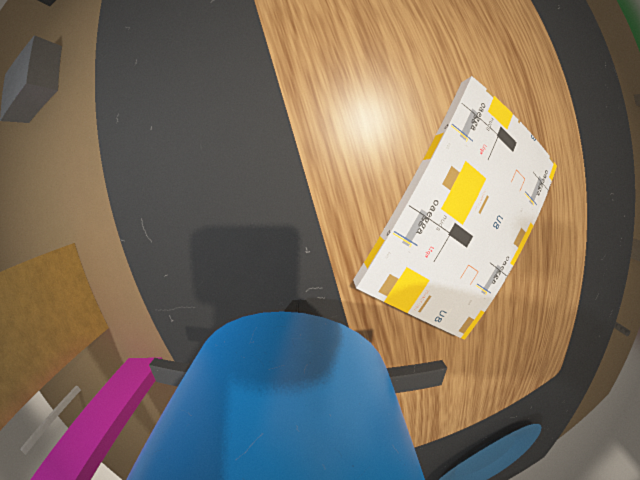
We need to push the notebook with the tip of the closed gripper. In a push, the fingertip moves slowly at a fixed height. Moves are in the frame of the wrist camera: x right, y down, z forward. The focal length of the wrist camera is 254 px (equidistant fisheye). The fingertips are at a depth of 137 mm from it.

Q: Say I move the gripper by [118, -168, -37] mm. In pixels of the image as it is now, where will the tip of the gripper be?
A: [487, 36]

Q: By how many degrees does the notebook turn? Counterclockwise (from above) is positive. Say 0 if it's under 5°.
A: 0

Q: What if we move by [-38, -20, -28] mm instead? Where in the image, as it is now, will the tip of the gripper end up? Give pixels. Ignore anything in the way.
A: [212, 278]

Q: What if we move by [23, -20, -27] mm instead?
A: [347, 280]
